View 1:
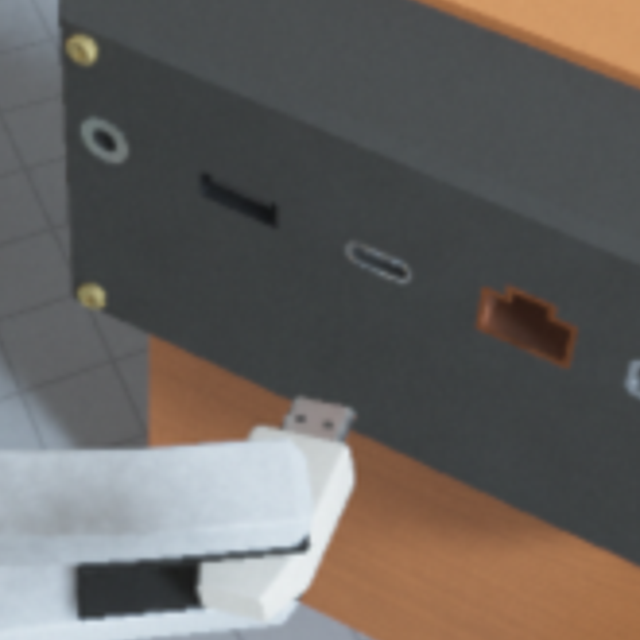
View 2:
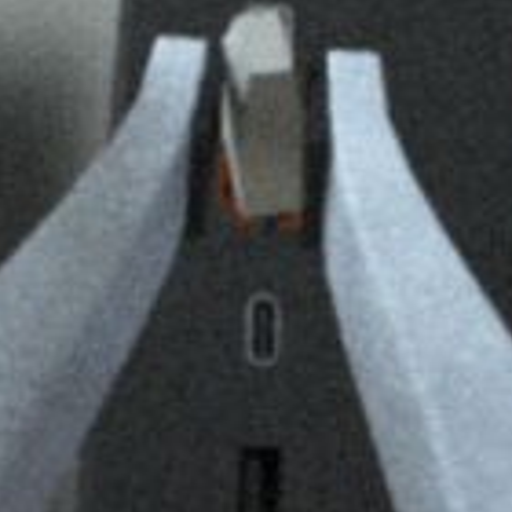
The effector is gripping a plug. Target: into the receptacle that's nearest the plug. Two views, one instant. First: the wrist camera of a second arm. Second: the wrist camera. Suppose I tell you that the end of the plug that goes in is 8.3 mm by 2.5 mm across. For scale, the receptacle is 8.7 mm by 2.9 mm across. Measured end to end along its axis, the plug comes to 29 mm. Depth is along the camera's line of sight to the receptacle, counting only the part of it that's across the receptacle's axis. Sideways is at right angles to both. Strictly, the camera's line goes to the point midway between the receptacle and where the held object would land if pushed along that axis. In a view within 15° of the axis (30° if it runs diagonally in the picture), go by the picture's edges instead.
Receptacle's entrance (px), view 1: (378, 262)
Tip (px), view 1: (325, 408)
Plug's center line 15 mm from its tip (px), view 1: (279, 505)
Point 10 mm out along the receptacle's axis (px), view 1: (343, 313)
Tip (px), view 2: (261, 206)
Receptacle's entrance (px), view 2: (263, 330)
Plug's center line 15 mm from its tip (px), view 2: (262, 126)
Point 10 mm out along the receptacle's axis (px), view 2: (265, 299)
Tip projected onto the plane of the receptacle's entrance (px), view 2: (255, 291)
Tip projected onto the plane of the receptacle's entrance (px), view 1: (414, 272)
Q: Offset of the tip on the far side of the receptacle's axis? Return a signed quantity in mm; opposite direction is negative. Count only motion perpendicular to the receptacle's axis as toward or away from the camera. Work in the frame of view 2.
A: 5.3
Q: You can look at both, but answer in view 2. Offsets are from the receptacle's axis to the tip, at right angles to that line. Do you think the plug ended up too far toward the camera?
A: No
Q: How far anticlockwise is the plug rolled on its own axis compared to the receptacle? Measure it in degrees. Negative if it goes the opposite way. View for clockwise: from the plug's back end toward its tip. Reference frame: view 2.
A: 11
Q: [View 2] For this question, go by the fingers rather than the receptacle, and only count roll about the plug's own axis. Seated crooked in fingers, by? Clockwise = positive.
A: -14°
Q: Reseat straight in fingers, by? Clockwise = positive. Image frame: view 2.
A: +14°
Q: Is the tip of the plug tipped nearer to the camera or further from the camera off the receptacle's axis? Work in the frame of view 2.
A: Nearer
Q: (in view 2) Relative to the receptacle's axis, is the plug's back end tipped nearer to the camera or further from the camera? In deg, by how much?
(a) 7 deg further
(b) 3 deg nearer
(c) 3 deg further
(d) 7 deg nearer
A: a
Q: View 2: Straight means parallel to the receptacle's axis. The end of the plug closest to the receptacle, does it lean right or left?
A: It leans right.
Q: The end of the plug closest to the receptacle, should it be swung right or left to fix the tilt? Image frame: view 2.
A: It should be swung left.
